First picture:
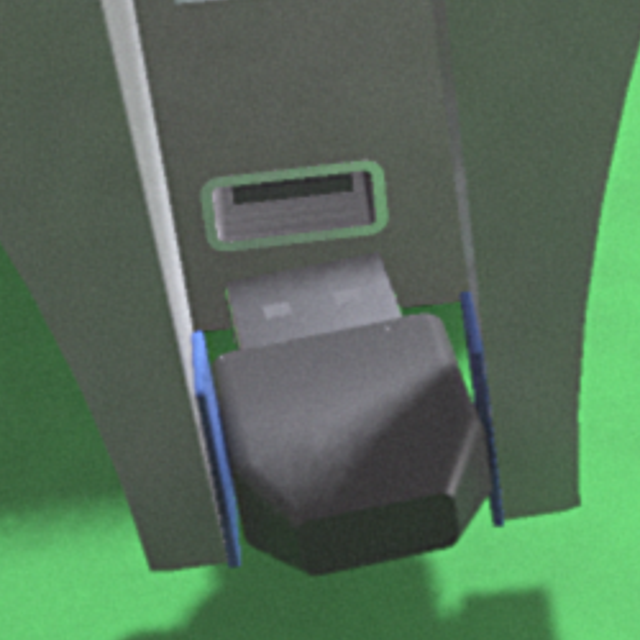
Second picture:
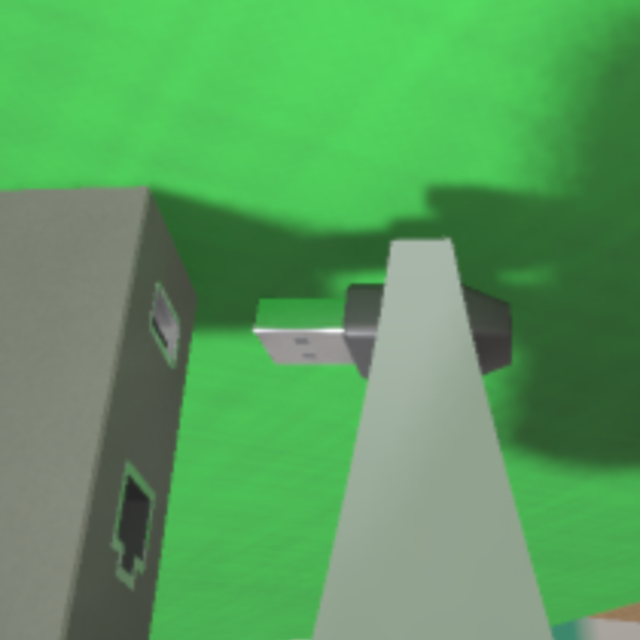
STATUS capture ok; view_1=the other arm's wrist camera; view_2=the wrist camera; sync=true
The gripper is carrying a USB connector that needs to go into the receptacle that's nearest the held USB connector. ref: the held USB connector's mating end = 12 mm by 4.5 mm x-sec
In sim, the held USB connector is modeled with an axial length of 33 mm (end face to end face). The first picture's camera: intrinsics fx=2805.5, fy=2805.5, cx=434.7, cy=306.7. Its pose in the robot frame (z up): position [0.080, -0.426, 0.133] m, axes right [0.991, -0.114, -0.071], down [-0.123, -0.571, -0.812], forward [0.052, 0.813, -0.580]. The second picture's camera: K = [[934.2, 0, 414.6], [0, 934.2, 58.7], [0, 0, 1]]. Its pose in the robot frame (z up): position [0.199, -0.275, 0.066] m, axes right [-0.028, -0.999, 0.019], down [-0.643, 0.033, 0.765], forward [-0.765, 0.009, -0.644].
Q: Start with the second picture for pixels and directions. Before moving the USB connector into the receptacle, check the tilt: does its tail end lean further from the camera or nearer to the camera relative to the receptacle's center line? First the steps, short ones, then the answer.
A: If it were straight, the USB connector would be seen about 81° from end-on
It's seen about 74° from end-on
Its tail end leans 81 - 74 = 7° nearer to the camera, so its tip points further from the camera
Answer: nearer
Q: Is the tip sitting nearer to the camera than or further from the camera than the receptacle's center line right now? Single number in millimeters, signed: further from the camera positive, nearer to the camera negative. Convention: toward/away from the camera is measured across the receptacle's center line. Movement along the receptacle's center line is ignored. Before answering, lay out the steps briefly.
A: The second picture: tip at [265, 331], receptacle at [165, 326]
The first picture: tip at [305, 291], receptacle at [294, 206]
Let g be the gap along the axis, d the offset away from the second picture's camera, and s the offset downward in the second picture
s ≈ 1.0 mm
In the second picture it looks 13.0 mm out along the axis: 0.97 g + 0.26 d = 13.0
In the first picture it looks 0.1 mm across the axis (right is positive): -0.91 d - 0.41 s = 0.1
Solving: g = 13.6 mm, d = -0.6 mm
Answer: -0.6
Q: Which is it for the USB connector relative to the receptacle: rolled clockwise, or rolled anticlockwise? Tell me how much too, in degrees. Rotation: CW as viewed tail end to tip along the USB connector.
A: anticlockwise, 2 degrees
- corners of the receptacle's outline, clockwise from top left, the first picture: [211, 187], [371, 169], [377, 224], [218, 242]
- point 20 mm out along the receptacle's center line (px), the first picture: [312, 353]
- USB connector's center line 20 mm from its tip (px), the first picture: [348, 432]
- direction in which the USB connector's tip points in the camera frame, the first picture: [-0.19, -0.49, 0.85]
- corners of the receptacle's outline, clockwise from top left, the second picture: [158, 286], [178, 327], [173, 363], [151, 324]
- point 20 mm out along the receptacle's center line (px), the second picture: [314, 322]
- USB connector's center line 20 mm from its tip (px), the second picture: [414, 333]
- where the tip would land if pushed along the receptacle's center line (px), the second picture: [164, 334]
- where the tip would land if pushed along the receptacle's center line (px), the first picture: [294, 193]
